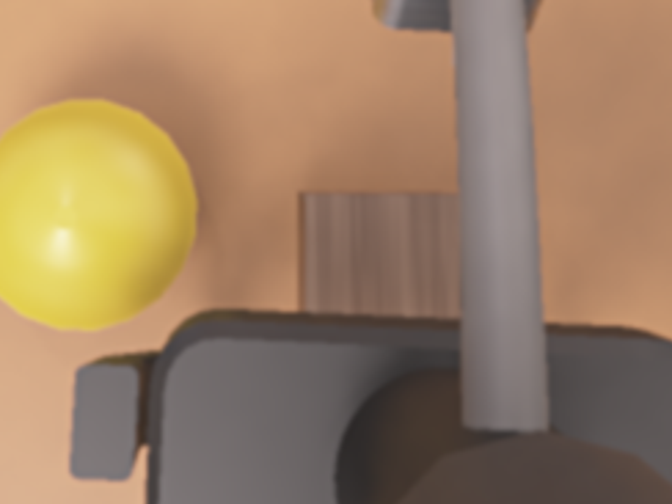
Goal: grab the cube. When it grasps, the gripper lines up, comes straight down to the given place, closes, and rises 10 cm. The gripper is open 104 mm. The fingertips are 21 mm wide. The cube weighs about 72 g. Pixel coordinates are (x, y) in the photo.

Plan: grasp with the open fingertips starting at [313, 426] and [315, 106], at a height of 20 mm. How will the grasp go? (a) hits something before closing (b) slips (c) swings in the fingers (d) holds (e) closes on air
d
